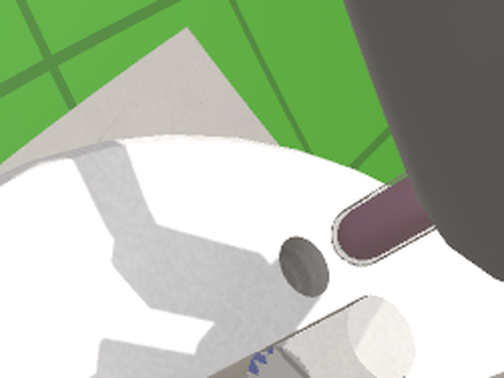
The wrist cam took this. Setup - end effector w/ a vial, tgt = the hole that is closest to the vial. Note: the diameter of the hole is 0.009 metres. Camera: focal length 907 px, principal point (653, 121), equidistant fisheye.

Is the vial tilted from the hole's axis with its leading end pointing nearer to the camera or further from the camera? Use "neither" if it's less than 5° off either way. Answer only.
neither
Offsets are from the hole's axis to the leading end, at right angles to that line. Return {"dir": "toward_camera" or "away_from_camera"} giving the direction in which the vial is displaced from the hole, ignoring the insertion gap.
{"dir": "away_from_camera"}
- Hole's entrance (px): (304, 266)
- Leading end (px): (341, 246)
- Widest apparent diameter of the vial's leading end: 28 px
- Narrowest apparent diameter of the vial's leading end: 18 px
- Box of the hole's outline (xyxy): [279, 236, 329, 297]
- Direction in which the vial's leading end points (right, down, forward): [-0.82, 0.45, 0.35]
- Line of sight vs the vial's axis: 48.2°
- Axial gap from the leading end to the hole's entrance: 6.8 mm
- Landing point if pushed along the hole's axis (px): (310, 264)
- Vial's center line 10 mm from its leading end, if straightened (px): (391, 217)
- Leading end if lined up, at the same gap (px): (335, 248)
